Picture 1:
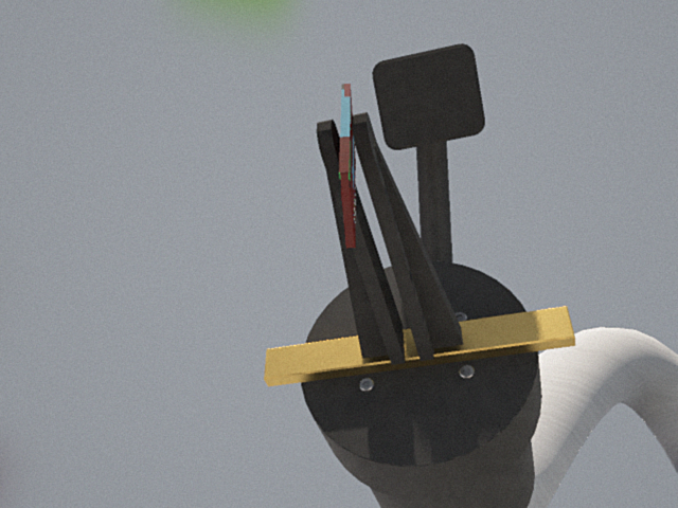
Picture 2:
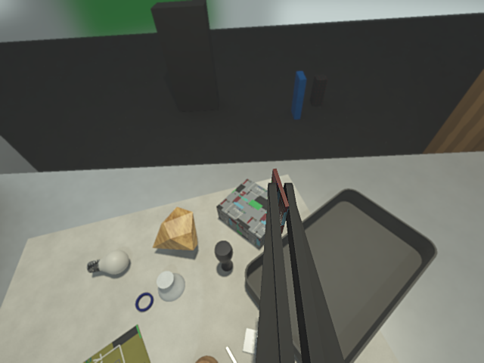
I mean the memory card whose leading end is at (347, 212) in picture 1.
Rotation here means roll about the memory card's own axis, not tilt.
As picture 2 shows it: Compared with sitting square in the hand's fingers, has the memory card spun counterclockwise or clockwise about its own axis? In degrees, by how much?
Counterclockwise, 10.3 degrees
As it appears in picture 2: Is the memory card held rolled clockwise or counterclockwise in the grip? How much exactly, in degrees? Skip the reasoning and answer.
Counterclockwise, 10.3 degrees
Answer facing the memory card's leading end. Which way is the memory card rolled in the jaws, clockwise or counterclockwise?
Clockwise
